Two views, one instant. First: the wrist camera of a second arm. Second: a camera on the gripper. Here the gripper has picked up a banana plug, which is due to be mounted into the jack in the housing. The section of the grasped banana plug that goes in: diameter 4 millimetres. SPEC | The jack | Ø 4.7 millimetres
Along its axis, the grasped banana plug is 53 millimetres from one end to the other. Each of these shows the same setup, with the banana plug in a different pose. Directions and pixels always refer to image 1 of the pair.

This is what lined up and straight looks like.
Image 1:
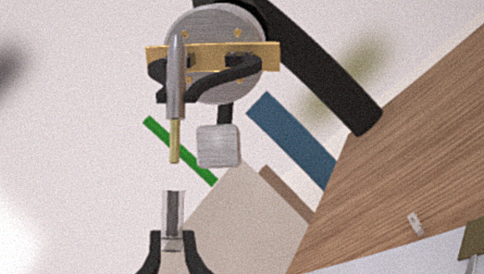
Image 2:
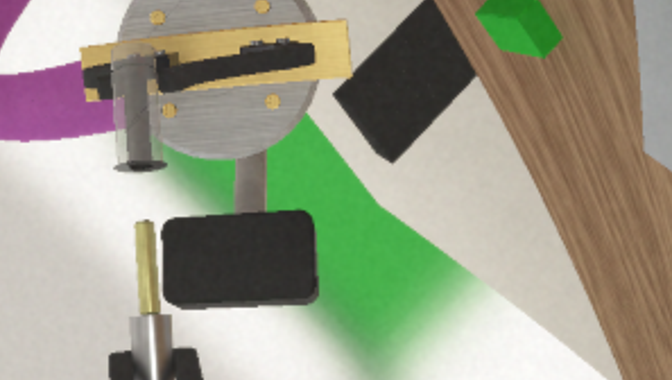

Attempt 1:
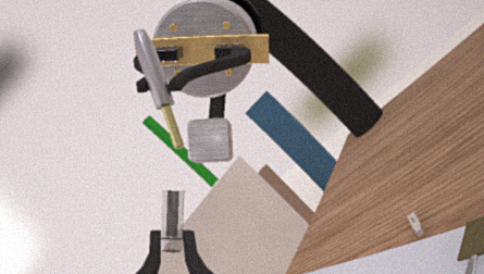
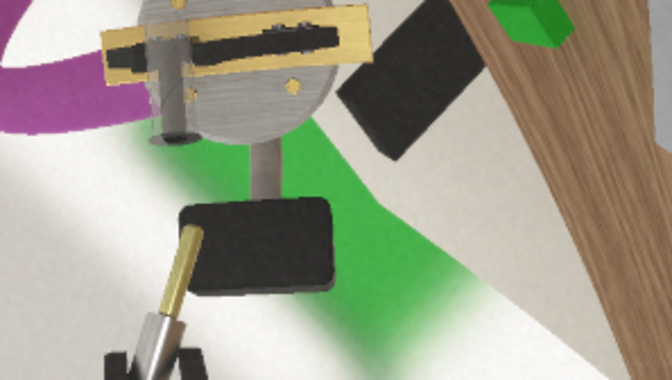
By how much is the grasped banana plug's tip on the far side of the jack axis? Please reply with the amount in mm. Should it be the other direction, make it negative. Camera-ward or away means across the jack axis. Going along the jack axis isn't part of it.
-2.1
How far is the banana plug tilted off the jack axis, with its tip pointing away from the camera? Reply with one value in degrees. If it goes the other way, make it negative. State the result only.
-4
